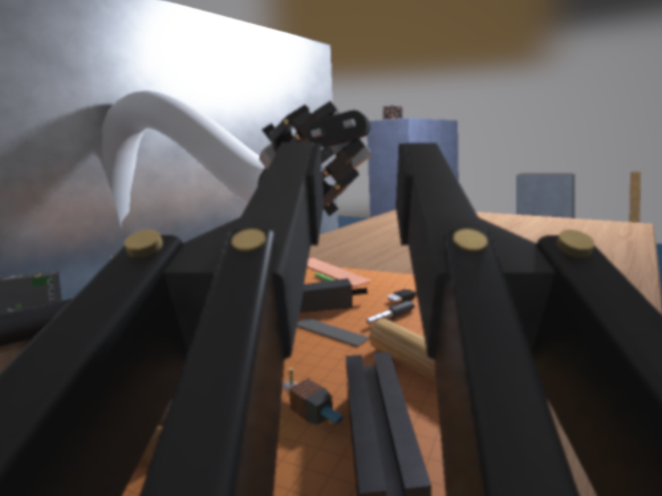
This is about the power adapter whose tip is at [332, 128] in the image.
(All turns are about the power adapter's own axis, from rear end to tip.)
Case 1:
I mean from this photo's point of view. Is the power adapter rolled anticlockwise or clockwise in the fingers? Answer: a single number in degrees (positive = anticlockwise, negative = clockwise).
-22
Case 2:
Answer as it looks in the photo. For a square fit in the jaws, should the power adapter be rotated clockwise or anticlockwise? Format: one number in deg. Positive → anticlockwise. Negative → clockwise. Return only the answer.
22
